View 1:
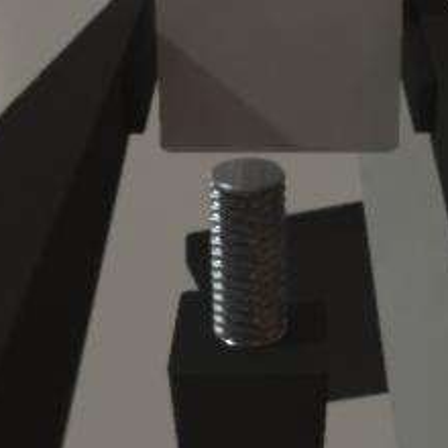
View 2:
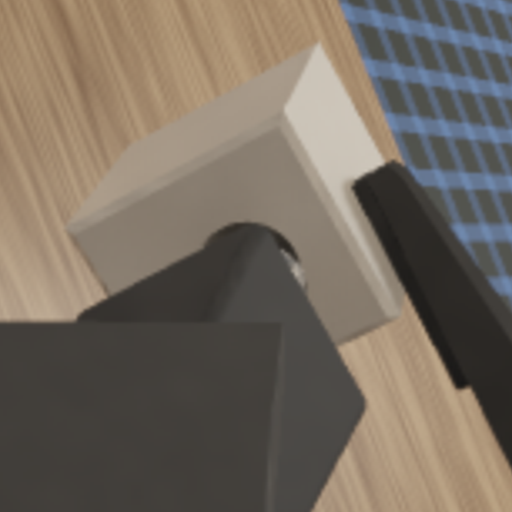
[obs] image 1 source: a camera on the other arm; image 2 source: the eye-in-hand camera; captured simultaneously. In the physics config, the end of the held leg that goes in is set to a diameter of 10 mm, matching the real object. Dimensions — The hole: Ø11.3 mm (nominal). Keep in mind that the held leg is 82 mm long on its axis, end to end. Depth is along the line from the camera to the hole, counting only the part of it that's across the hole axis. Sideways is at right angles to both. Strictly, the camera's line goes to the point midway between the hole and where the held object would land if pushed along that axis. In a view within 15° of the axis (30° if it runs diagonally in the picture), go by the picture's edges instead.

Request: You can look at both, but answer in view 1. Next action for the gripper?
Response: Move the held leg 2.2 mm to the right. Then push it straight in.
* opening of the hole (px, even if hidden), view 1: (264, 121)
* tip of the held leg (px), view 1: (246, 171)
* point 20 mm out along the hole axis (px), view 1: (265, 267)
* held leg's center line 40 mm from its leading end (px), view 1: (253, 440)
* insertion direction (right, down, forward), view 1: [-0.01, -0.97, -0.26]
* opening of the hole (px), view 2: (248, 273)
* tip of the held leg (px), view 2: (260, 288)
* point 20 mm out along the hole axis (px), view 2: (219, 340)
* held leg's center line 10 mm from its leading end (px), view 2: (244, 319)
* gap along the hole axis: 6.6 mm
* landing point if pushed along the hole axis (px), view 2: (269, 267)
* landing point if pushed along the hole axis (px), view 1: (246, 122)
